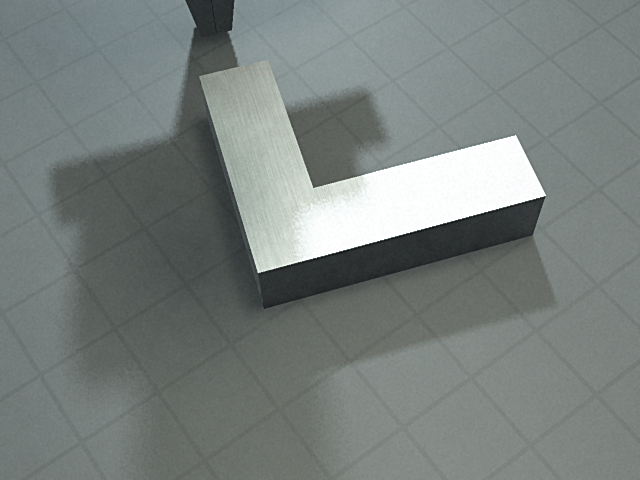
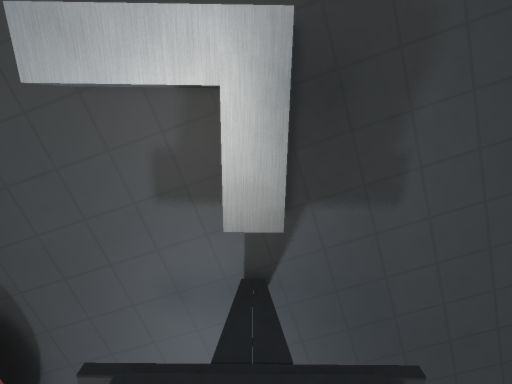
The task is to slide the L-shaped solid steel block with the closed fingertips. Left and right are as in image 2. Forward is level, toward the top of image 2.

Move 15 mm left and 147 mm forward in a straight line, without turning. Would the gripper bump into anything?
Yes.
